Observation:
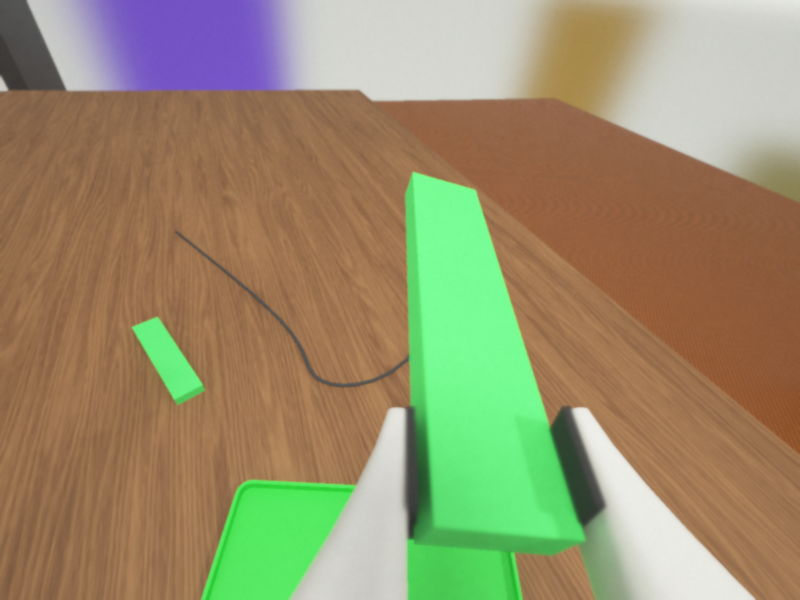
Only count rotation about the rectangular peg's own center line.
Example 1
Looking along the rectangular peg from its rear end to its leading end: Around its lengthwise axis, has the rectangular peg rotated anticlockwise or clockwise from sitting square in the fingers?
clockwise

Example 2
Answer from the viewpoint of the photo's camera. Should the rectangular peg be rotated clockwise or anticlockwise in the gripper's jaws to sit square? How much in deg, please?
anticlockwise, 17°

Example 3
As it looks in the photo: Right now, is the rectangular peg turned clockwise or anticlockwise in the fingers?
clockwise

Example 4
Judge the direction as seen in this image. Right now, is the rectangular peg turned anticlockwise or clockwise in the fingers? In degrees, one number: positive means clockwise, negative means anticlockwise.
17
